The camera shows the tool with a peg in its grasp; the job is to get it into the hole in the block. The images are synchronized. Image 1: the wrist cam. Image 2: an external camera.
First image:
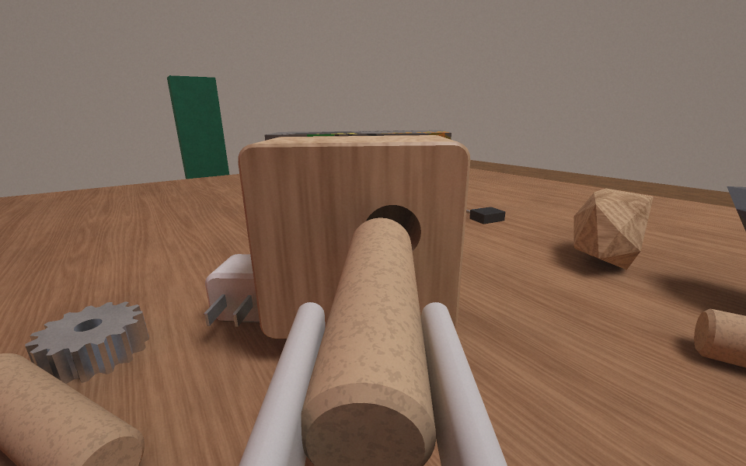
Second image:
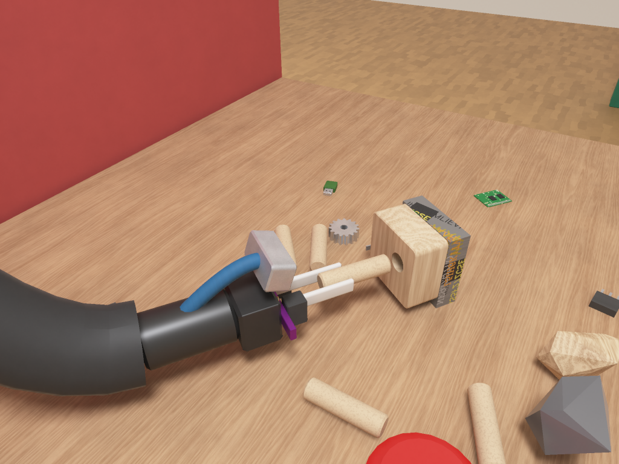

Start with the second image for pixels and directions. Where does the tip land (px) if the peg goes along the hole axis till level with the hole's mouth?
[395, 260]

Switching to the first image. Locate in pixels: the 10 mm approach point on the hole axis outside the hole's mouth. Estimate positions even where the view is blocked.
[393, 242]

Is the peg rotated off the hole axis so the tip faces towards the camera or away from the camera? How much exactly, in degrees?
Towards, 1.5°

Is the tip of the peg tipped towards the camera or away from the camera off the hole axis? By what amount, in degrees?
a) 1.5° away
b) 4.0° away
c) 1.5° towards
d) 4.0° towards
c

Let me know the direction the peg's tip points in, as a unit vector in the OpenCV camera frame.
[0.05, -0.36, 0.93]

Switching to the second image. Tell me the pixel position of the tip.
[387, 263]

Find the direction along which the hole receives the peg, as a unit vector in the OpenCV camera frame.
[0.91, -0.26, 0.34]

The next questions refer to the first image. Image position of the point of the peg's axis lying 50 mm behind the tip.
[373, 342]

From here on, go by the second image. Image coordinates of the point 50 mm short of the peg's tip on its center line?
[341, 277]

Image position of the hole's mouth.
[397, 262]

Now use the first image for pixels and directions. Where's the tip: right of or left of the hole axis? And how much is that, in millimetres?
Left, 4.2 mm

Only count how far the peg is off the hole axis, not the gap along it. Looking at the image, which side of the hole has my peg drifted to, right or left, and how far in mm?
Left, 4.2 mm

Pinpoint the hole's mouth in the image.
[392, 233]

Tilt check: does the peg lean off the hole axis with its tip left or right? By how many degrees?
Right, 3.2°

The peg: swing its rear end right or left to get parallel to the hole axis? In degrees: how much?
Right, 3.2°

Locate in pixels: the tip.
[381, 244]

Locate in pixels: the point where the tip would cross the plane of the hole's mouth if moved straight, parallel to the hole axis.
[380, 235]

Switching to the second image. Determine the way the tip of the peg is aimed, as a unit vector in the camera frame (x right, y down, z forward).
[0.93, -0.25, 0.28]

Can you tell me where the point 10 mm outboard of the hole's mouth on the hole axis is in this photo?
[388, 265]

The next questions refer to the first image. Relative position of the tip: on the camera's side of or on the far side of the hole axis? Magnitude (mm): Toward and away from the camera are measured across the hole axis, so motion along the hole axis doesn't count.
Far side, 0.4 mm

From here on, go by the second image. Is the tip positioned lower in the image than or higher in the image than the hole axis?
Higher

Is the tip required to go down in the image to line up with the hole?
Yes

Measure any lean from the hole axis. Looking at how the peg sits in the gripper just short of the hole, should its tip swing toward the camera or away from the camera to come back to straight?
Its tip should swing 3.4° away from the camera.

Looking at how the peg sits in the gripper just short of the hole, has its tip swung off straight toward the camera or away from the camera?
Its tip has swung 3.4° toward the camera.
